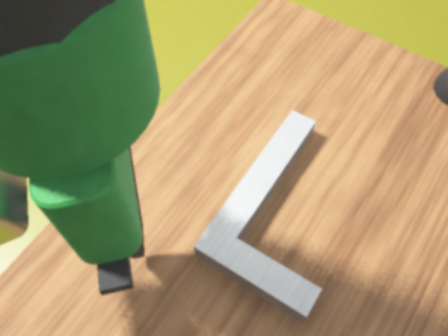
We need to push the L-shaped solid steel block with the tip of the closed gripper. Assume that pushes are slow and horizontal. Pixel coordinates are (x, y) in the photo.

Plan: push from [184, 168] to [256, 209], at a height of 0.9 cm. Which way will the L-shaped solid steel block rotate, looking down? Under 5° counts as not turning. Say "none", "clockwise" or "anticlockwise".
none

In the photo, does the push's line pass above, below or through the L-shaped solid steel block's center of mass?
Through it

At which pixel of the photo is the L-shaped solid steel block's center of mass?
[261, 212]
